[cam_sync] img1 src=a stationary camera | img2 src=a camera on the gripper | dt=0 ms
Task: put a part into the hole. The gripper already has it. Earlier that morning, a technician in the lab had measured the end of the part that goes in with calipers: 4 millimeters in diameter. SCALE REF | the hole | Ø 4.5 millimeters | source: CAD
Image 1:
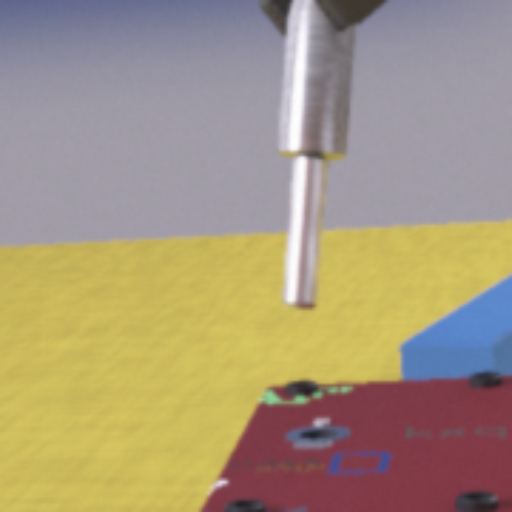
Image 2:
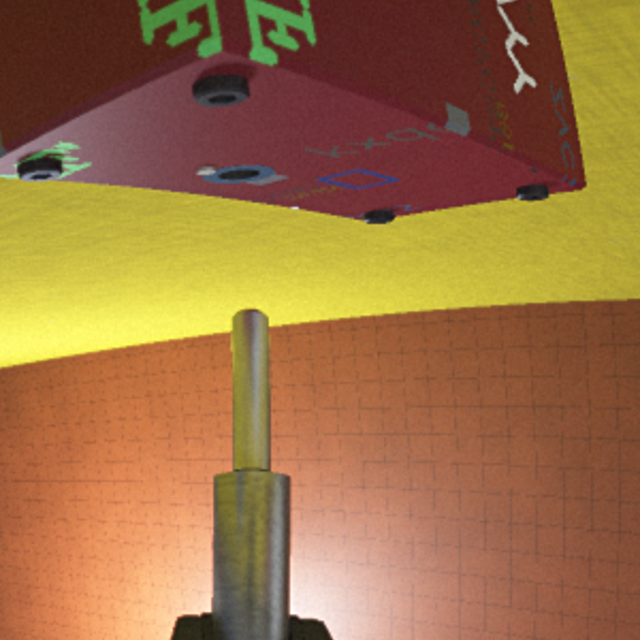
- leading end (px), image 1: (299, 308)
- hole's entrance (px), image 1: (318, 434)
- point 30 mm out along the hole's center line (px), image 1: (299, 181)
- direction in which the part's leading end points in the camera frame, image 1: [-0.08, 1.00, -0.04]
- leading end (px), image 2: (249, 312)
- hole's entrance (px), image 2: (239, 174)
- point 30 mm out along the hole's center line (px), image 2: (268, 449)
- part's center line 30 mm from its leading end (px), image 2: (250, 593)
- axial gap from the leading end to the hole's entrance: 15.2 mm
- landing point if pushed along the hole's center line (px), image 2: (233, 176)
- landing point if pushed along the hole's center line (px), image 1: (308, 435)

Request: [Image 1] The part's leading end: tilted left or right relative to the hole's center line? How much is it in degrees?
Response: left, 9 degrees

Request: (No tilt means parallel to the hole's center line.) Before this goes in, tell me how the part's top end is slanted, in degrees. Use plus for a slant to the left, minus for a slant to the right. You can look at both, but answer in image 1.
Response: -9°

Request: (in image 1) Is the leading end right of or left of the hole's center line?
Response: left

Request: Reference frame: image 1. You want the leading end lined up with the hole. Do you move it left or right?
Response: right

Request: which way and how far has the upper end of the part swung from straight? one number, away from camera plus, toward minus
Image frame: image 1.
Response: +14°

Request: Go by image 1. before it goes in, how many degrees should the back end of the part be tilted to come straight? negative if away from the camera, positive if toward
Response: +14°

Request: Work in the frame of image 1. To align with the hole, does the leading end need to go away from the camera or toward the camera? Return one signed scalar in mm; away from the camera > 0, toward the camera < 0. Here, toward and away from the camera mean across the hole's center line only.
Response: 0.2

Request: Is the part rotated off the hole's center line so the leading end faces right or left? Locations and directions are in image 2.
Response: right

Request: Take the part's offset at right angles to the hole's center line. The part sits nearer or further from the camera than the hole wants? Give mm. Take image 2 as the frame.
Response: Further, 1.0 mm.

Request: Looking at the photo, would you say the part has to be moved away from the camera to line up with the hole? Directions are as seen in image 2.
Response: No
